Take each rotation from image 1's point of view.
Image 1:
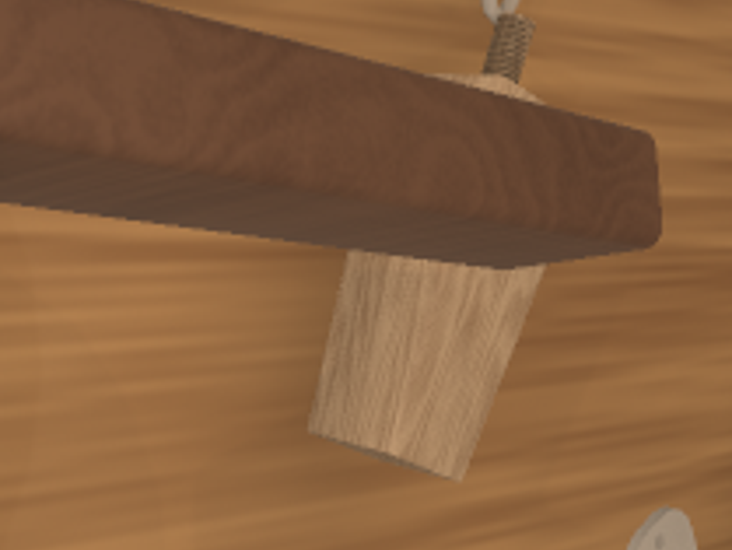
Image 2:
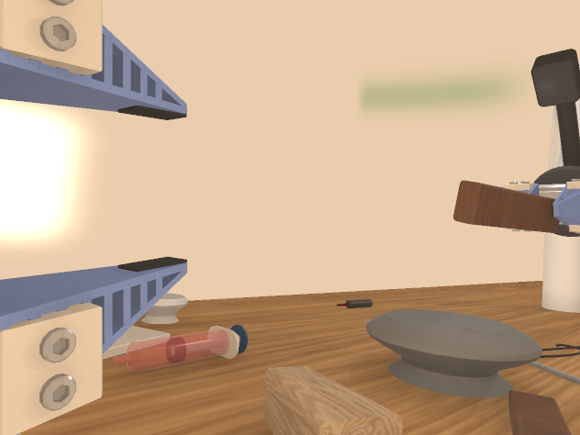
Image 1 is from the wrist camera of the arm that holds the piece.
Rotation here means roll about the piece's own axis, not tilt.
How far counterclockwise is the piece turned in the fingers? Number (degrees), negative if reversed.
12

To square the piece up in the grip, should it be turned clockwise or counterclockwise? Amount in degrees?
clockwise, 12 deg
